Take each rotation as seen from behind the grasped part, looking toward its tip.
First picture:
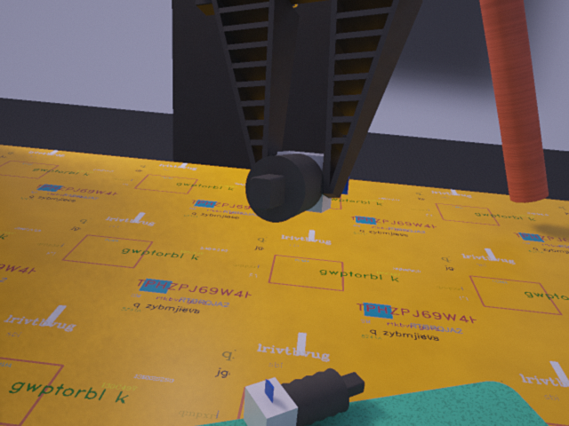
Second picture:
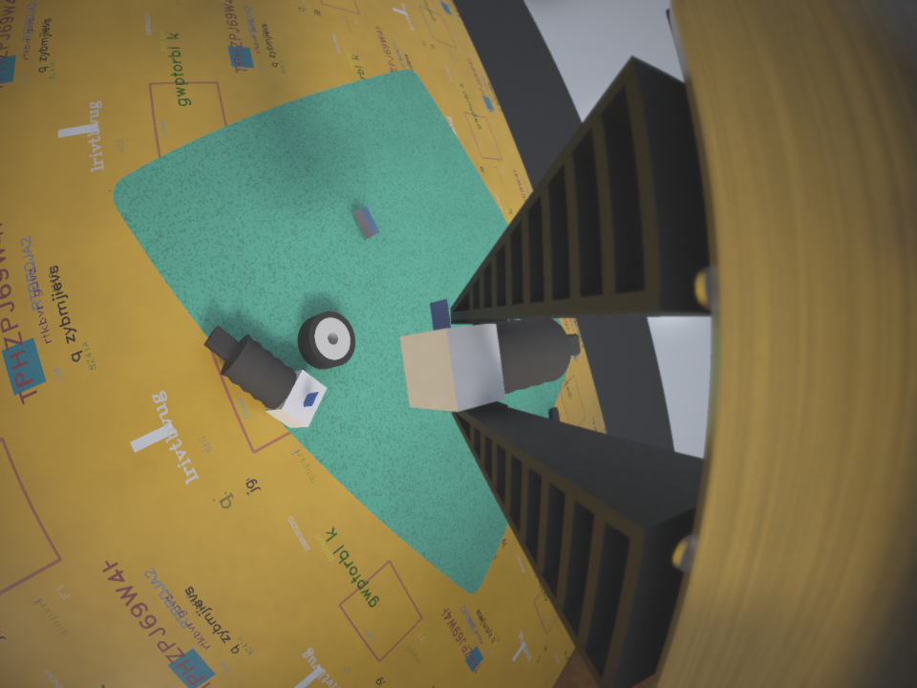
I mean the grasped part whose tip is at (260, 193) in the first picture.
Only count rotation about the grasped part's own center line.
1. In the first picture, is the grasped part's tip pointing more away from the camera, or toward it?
Toward
